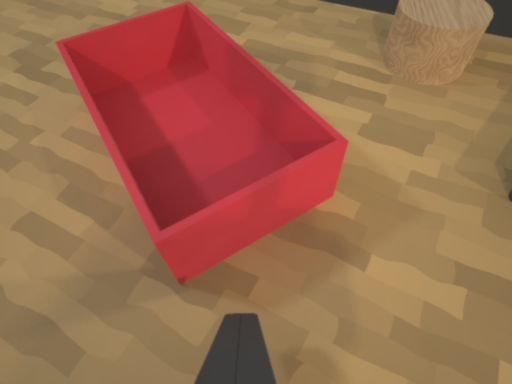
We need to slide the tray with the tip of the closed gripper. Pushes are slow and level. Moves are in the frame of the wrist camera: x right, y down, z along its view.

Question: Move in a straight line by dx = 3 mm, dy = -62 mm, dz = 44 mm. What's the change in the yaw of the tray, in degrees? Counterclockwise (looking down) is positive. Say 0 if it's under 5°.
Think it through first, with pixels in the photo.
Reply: The push goes from (241, 319) to (250, 173).
In the photo, it goes mostly up.
The center of mass is at (187, 122). Projected to the push's height, it's at (185, 114).
The push's line passes right of the center of mass.
Pushing up, right of the center of mass, turns it counterclockwise.
Answer: 8

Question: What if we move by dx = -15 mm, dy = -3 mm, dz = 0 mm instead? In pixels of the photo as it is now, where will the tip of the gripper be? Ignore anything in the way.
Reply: (204, 311)
